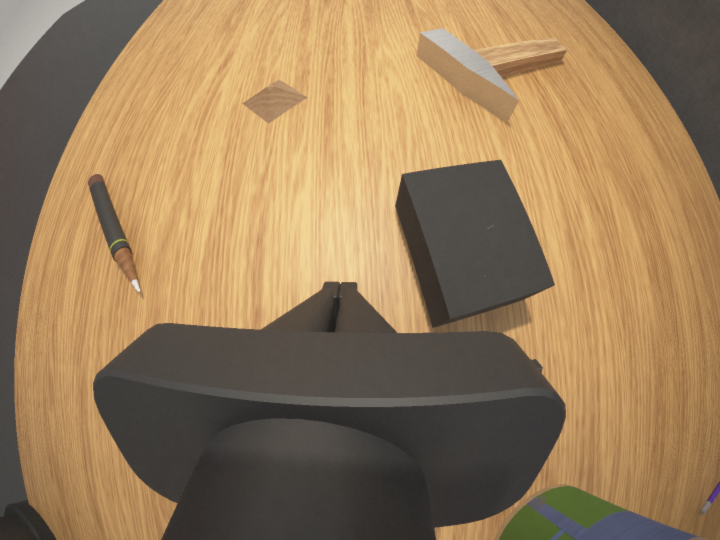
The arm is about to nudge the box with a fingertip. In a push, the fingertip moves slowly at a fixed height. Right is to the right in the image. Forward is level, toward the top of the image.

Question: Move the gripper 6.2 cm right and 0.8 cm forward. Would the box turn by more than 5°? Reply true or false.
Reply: true
